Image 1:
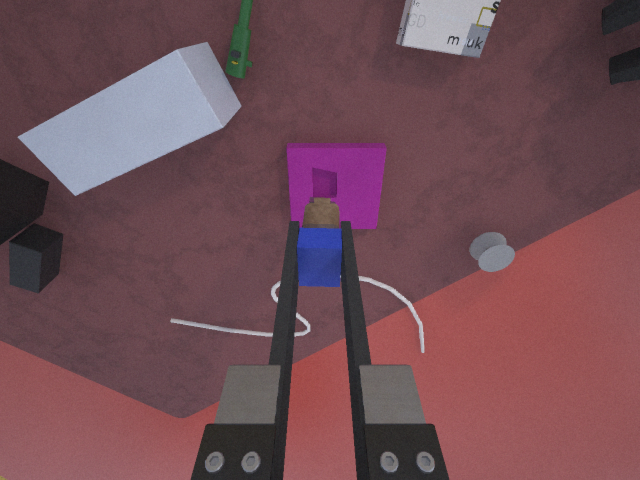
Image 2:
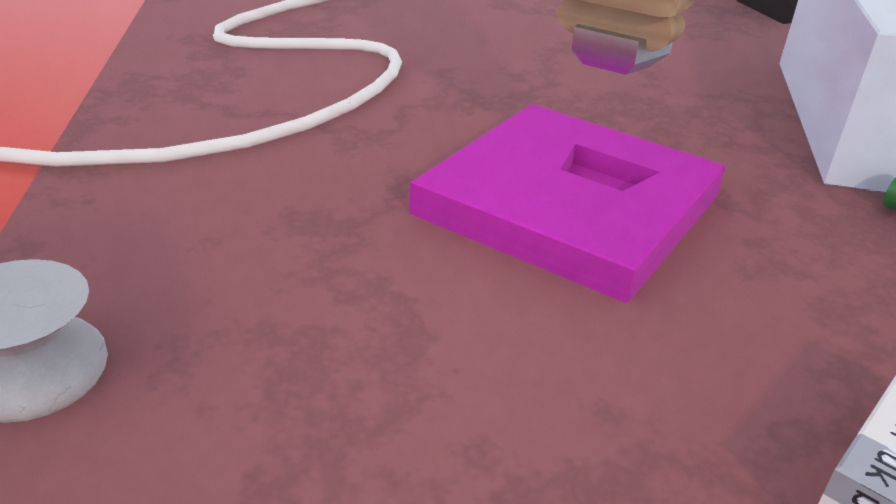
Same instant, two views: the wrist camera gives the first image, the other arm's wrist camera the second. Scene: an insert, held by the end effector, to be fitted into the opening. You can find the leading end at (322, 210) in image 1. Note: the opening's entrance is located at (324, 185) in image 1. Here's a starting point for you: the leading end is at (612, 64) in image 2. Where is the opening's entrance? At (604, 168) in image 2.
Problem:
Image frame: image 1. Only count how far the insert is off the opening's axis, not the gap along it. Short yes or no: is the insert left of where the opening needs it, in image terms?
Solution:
Yes

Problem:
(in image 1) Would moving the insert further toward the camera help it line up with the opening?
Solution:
Yes

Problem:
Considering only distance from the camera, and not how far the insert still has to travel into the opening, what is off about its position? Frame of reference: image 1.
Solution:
It is too far from the camera

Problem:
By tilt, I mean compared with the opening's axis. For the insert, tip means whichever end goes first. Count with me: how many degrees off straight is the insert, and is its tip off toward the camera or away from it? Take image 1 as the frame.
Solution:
2 degrees, toward the camera.

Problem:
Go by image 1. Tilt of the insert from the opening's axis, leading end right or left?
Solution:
Right
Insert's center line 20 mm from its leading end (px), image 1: (321, 230)
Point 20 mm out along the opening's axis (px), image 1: (325, 200)
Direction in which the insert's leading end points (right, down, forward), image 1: [0.04, -0.61, 0.79]
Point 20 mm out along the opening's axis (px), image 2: (617, 96)
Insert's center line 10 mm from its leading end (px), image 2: (619, 23)
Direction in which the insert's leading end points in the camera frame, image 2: [-0.05, 0.85, 0.52]
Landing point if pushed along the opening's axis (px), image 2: (594, 162)
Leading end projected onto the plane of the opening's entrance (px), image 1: (322, 189)

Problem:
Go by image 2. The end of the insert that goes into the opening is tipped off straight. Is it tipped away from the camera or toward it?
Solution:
toward

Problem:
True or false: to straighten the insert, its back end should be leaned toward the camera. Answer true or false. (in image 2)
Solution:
true
